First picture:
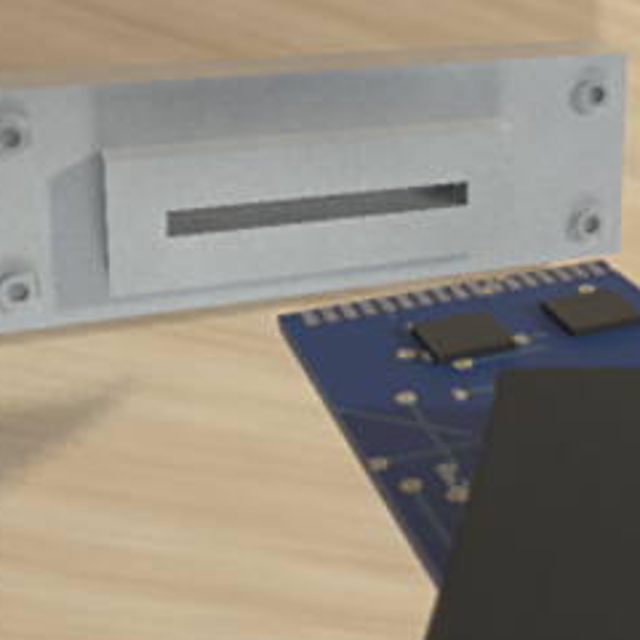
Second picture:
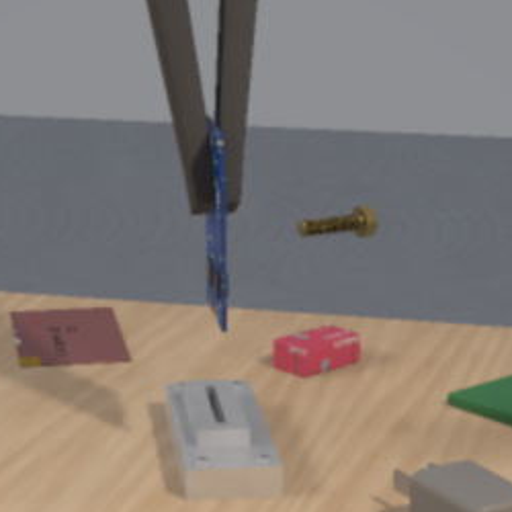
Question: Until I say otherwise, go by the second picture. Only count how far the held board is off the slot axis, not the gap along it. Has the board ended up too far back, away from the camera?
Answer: No
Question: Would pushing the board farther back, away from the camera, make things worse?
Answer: No
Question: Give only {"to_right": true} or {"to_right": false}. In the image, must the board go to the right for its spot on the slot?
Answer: {"to_right": false}
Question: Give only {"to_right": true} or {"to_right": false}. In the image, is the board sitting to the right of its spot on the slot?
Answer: {"to_right": true}
